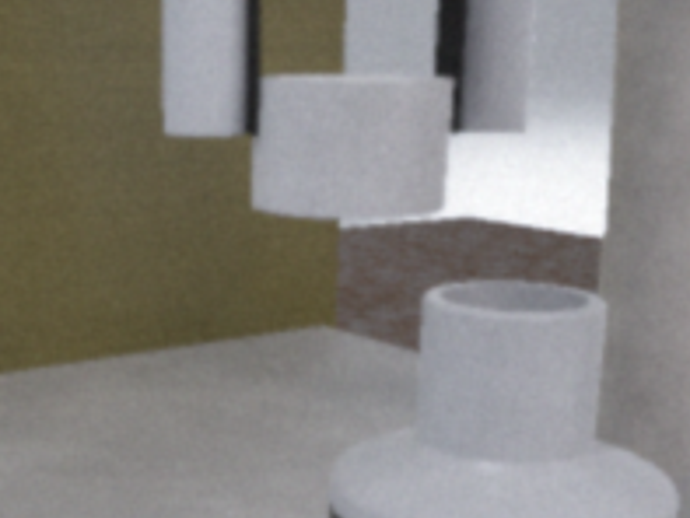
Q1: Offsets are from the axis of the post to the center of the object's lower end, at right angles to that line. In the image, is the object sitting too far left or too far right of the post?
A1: Left
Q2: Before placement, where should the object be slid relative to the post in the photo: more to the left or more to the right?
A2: It should be slid more to the right.
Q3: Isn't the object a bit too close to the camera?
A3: No
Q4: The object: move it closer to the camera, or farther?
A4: Closer
